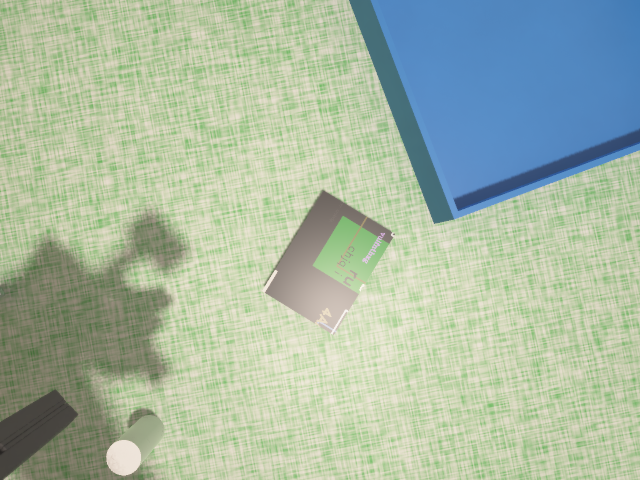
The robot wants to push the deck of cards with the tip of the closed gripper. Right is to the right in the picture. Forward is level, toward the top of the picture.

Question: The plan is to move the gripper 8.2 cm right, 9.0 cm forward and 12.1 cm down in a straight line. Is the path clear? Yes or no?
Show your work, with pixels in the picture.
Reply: Path of the gripper's tip: (60, 408) to (281, 218)
Height above the table: 15.5 cm to 3.4 cm
Nothing is in the way.
Answer: Yes
